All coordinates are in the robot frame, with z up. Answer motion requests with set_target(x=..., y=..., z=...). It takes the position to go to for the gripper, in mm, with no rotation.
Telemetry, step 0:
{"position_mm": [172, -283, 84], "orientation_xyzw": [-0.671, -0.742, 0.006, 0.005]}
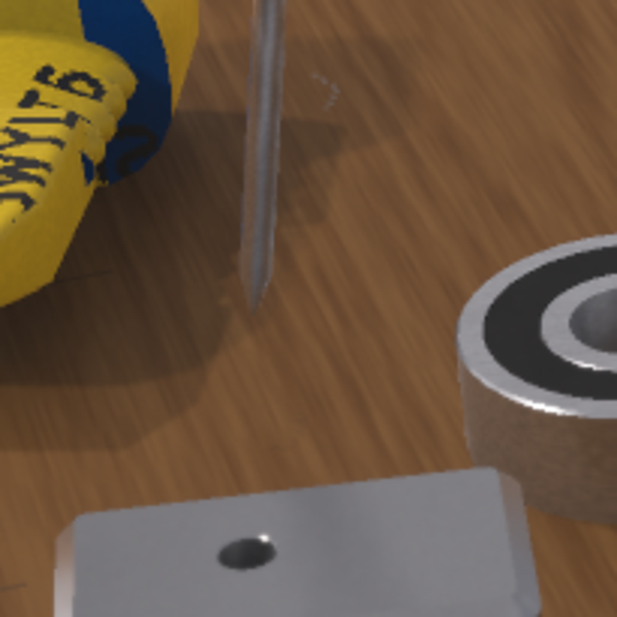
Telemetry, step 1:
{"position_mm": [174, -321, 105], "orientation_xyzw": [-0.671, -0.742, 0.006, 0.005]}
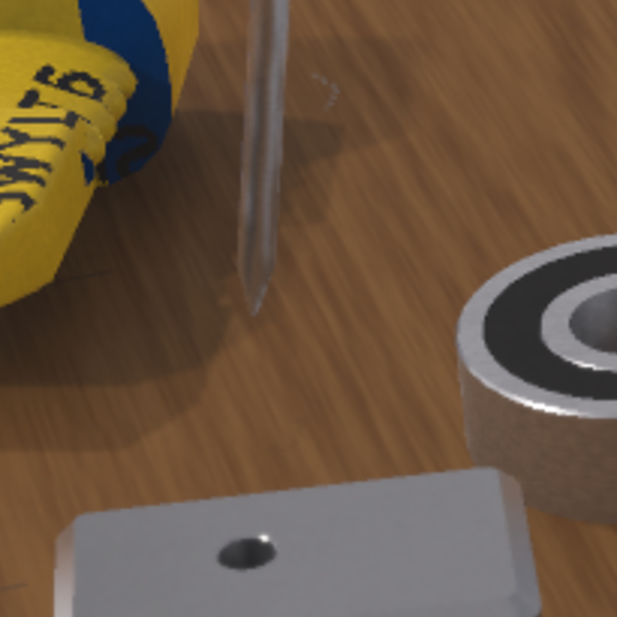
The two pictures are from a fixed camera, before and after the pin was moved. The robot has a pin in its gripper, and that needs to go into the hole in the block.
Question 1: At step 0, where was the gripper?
[172, -283, 84]
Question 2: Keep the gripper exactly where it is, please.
set_target(x=174, y=-321, z=105)
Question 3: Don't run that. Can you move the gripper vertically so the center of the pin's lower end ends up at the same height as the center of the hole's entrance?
set_target(x=174, y=-321, z=83)
